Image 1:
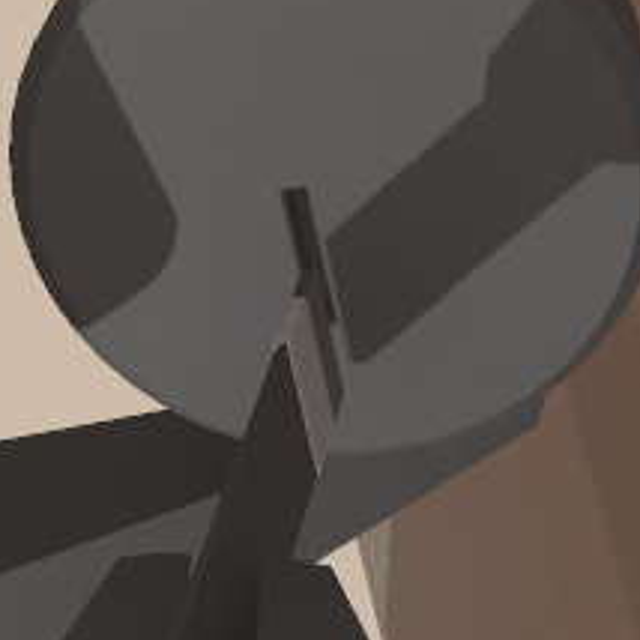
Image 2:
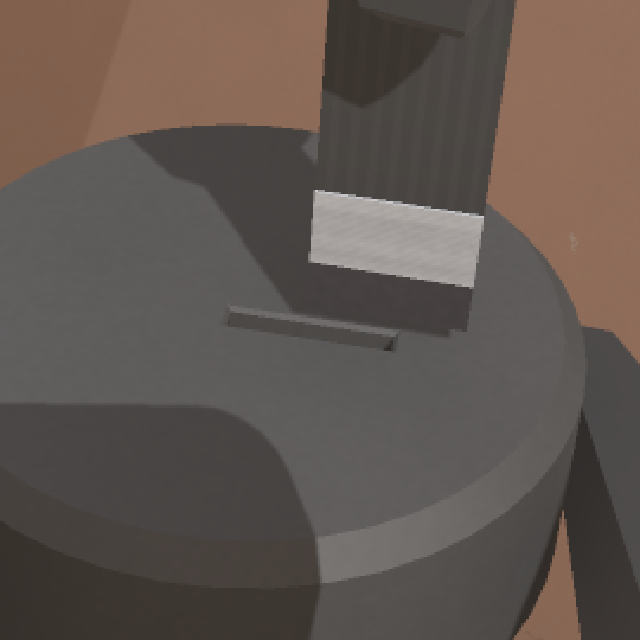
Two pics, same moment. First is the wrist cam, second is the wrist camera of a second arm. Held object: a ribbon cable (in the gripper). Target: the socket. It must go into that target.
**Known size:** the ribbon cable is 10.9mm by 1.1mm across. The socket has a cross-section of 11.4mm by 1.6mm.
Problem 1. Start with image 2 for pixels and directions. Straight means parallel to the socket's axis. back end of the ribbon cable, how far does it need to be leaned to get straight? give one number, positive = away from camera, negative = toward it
+6°
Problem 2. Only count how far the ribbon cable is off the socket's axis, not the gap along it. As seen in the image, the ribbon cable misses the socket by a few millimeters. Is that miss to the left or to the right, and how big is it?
To the right, 5.1 mm
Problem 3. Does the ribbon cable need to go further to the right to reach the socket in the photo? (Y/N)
N
